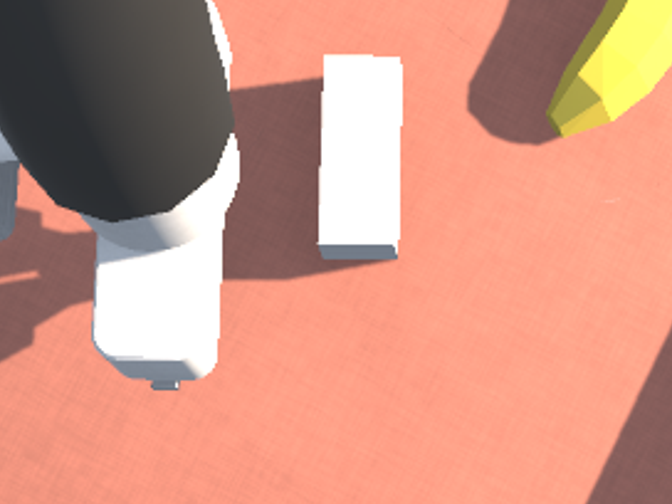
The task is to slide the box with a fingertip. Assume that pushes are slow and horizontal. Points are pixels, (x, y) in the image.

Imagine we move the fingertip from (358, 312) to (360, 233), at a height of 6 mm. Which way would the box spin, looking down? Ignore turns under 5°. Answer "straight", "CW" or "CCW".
straight
